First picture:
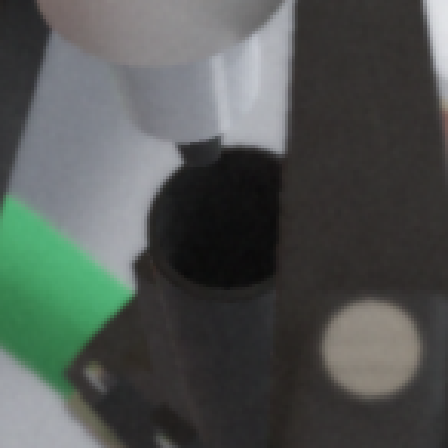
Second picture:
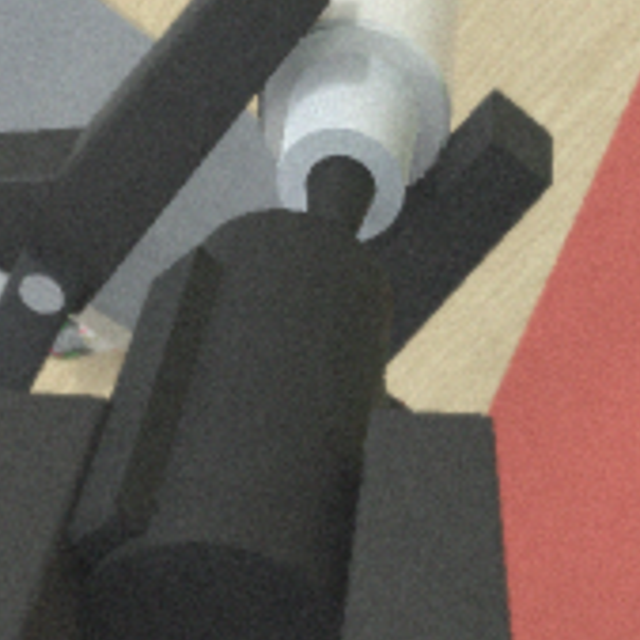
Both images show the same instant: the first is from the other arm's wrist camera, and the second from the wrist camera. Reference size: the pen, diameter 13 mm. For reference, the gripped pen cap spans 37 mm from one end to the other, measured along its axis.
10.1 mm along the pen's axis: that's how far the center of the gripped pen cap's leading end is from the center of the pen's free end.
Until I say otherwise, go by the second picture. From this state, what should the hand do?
Move the gripped pen cap 2 mm right. Then slide it straight on.
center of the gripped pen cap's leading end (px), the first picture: (233, 217)
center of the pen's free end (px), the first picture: (200, 148)
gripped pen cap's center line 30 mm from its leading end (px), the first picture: (253, 357)
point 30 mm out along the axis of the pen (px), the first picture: (227, 308)
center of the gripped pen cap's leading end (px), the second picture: (289, 298)
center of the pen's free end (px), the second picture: (330, 241)
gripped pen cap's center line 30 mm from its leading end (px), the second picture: (232, 562)
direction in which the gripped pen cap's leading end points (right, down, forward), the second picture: [0.04, -0.68, 0.73]
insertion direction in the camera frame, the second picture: [0.04, -0.68, 0.73]
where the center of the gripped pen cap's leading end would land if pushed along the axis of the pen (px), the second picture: (304, 232)
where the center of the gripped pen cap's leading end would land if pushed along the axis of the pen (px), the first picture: (224, 156)
